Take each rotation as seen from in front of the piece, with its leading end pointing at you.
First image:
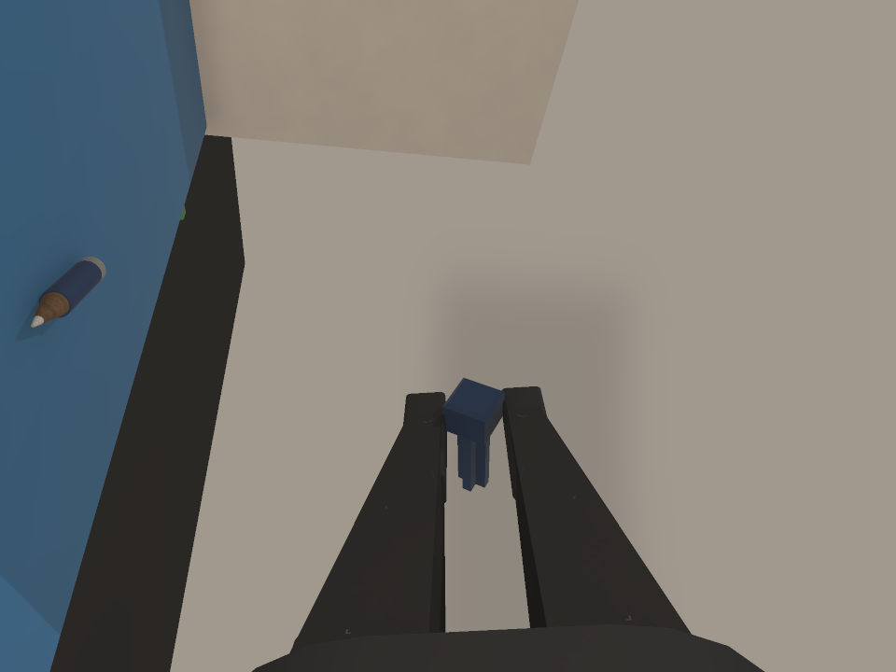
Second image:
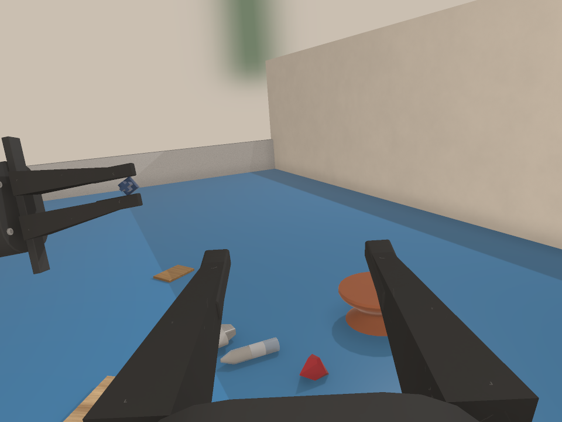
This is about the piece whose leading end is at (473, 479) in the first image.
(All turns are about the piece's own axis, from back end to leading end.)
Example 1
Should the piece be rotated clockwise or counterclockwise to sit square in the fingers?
clockwise
